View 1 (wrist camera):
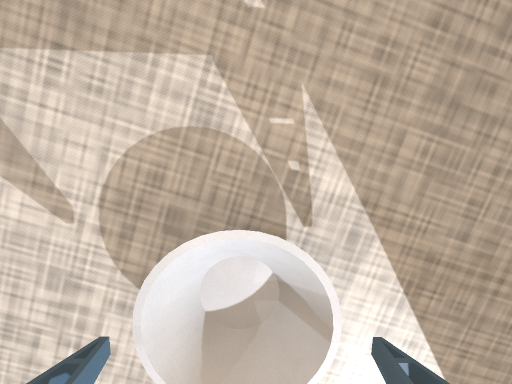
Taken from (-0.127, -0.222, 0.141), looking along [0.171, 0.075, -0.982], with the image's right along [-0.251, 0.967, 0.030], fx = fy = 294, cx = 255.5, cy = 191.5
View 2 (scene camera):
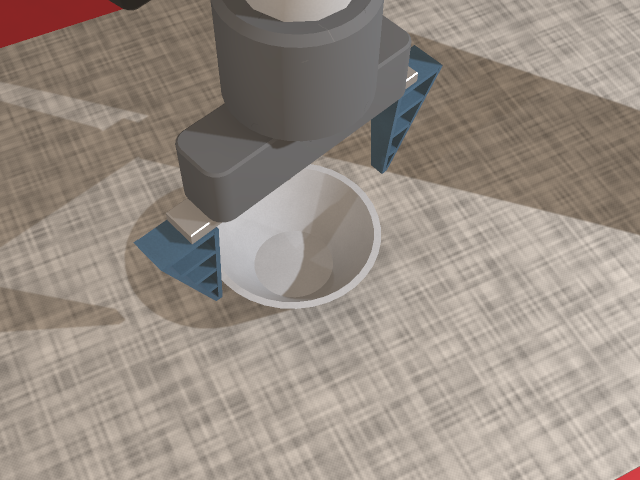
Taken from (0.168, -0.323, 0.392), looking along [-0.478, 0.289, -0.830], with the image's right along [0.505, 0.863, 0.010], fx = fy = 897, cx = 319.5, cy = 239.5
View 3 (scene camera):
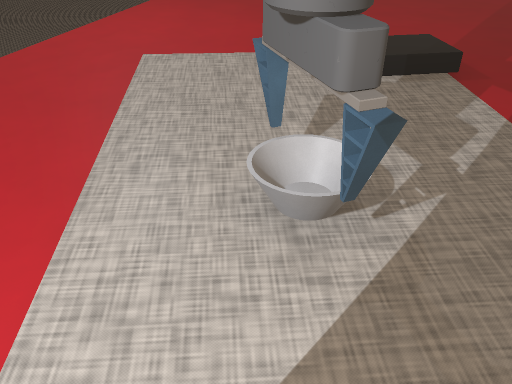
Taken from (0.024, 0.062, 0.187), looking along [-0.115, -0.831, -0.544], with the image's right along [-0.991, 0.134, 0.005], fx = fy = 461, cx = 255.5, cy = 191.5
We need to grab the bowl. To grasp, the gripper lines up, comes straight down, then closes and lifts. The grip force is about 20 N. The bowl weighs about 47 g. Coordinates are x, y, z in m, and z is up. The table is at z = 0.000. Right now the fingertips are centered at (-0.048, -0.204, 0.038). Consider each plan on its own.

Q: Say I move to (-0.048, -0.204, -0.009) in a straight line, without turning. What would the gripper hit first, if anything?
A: The table

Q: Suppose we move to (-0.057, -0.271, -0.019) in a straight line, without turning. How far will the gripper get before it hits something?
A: About 0.018 m

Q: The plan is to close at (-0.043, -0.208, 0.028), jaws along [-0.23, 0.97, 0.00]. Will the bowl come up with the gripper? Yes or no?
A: Yes

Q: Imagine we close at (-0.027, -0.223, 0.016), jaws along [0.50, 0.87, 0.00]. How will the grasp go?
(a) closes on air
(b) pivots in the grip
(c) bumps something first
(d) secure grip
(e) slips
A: e

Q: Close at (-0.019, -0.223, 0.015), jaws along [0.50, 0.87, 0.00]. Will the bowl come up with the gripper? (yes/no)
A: no
